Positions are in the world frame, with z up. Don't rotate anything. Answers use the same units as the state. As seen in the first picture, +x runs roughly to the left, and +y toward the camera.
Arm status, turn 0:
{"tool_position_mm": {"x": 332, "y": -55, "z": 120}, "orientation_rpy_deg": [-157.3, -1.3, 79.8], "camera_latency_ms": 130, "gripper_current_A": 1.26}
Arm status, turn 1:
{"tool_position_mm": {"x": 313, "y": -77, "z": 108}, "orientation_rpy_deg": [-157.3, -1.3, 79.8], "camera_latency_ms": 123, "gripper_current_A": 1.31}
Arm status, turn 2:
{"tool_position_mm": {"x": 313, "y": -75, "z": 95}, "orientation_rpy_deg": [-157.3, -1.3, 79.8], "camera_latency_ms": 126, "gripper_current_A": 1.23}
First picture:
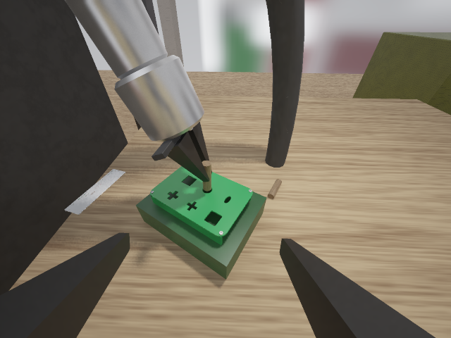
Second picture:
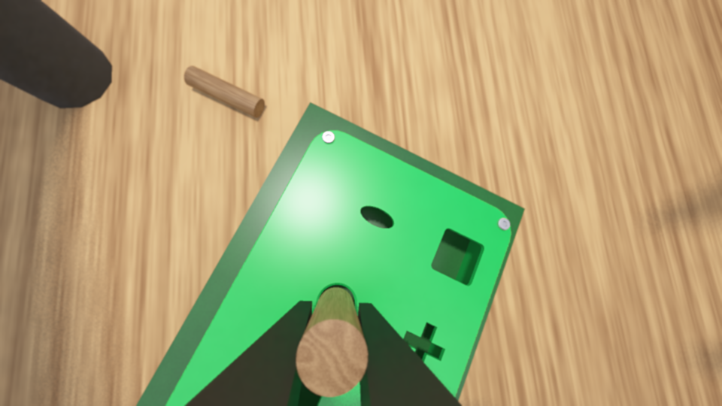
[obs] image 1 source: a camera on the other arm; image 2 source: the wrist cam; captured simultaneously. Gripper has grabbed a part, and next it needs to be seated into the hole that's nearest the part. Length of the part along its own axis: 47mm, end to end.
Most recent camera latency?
126 ms
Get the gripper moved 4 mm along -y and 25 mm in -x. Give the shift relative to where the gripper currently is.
{"x": -25, "y": -4, "z": 0}
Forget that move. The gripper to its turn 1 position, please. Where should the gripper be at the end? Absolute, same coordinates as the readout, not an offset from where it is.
{"x": 313, "y": -77, "z": 108}
